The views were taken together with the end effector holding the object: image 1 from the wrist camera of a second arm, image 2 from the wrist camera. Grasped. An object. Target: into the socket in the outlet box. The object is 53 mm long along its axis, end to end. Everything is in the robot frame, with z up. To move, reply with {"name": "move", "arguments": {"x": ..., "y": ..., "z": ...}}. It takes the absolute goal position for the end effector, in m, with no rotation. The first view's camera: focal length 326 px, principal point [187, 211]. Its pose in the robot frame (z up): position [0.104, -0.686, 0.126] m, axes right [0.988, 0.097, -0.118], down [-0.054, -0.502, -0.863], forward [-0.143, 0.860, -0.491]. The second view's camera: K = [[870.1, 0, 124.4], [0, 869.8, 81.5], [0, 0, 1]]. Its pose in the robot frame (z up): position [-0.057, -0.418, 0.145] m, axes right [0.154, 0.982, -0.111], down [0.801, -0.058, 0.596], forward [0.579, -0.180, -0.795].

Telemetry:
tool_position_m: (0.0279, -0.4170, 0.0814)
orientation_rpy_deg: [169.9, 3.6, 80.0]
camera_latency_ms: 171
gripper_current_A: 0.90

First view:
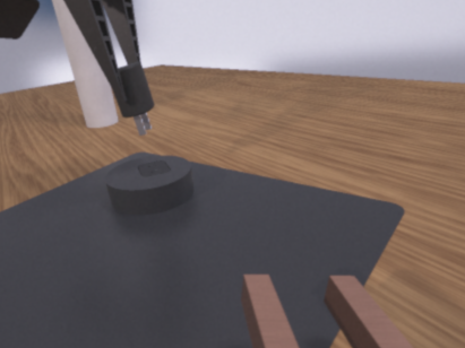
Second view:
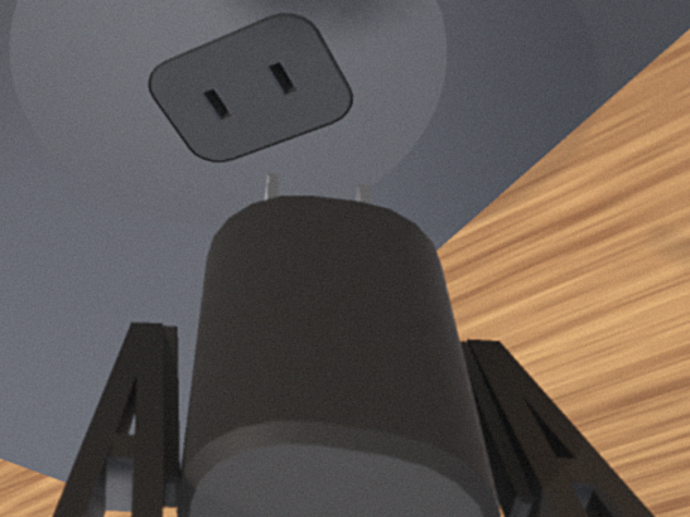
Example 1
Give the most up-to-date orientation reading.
[169.9, 3.6, 80.0]
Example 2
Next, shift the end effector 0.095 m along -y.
{"name": "move", "arguments": {"x": 0.0279, "y": -0.5120, "z": 0.0814}}
